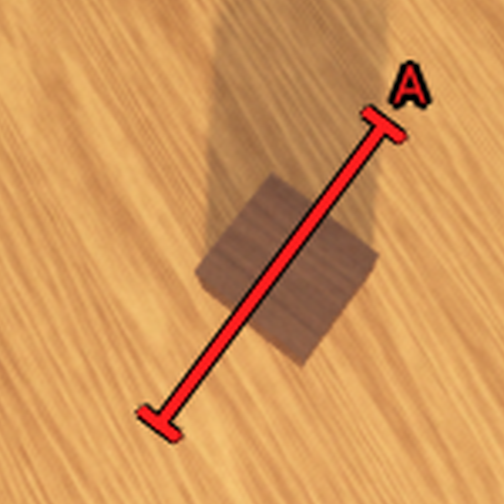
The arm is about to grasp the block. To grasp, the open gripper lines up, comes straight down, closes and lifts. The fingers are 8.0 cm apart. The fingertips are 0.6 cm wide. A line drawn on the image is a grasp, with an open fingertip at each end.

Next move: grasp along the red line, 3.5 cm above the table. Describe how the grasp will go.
The fingers miss it, and close on air.
